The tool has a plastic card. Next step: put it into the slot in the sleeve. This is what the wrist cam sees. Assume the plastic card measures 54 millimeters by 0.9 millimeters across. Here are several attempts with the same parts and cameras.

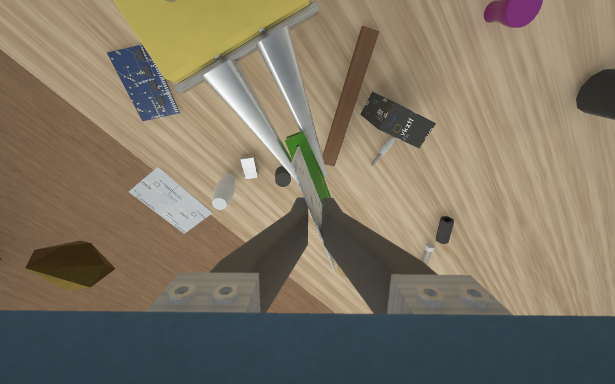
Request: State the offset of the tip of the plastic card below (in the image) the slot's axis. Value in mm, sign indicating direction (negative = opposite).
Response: -0.2

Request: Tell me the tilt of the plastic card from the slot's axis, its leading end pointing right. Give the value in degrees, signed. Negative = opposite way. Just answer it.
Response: 0

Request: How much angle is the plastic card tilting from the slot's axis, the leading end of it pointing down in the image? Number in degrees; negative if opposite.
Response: 0

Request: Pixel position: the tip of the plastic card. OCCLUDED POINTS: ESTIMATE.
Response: (311, 179)

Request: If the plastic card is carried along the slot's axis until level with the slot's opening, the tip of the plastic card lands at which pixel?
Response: (311, 178)

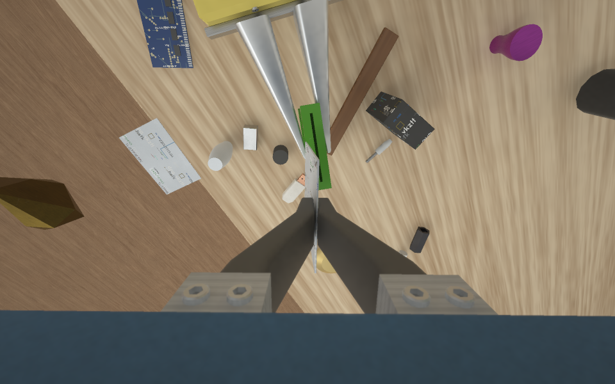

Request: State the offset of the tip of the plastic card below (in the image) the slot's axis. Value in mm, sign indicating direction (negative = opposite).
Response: +21.1

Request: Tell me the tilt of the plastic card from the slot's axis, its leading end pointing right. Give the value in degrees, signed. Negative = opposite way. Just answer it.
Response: -2

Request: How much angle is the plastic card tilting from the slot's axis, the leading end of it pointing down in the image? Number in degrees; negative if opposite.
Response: -3

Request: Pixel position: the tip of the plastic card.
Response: (305, 177)

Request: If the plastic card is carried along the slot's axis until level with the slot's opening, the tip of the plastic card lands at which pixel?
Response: (305, 174)

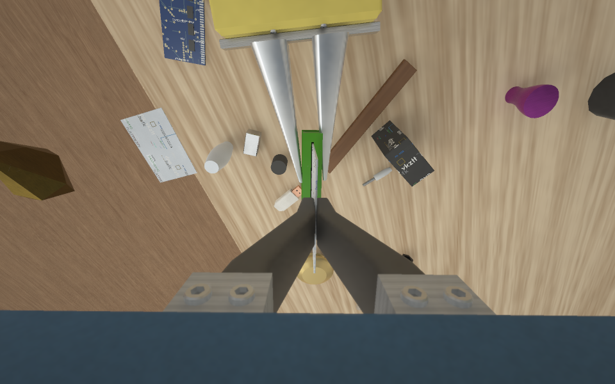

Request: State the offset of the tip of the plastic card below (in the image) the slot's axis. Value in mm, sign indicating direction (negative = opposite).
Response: 0.0

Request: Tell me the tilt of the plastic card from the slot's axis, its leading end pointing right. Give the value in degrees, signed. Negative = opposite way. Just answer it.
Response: 0

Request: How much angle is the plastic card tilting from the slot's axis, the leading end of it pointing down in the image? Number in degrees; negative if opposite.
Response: 0

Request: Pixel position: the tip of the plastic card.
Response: (312, 179)

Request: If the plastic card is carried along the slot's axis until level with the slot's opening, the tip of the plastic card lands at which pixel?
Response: (312, 177)

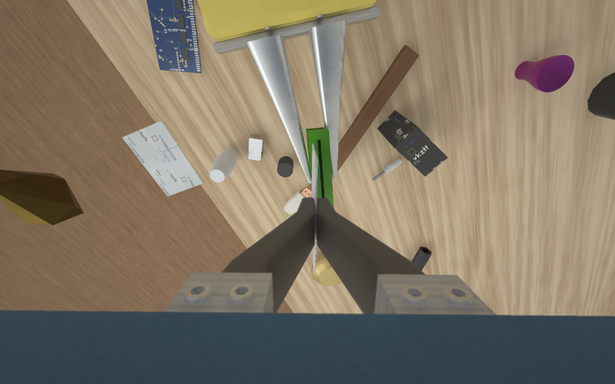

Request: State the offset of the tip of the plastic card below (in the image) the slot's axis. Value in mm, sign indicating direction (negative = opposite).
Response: +2.2

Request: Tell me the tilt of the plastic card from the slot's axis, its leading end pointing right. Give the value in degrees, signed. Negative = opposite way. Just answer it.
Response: 0

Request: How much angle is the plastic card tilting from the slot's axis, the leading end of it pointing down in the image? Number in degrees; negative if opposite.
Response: 0

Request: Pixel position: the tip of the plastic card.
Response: (312, 179)

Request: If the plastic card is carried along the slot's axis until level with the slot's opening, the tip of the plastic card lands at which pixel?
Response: (312, 179)

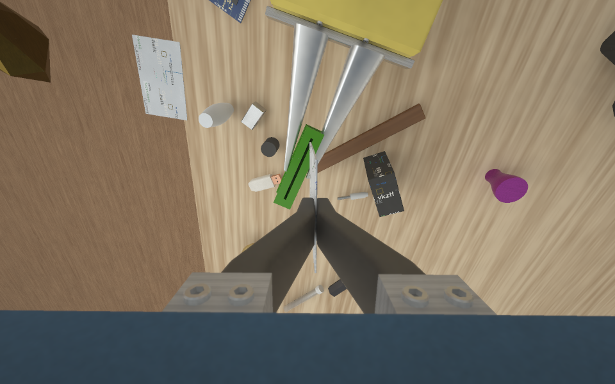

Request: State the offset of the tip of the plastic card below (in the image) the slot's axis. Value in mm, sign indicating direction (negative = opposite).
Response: +3.6

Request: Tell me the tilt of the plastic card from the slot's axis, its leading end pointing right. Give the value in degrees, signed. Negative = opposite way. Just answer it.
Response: -1

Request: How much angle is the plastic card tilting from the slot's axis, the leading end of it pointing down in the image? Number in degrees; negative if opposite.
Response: -1

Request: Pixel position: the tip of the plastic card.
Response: (310, 177)

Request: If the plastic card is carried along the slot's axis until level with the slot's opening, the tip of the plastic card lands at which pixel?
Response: (310, 174)
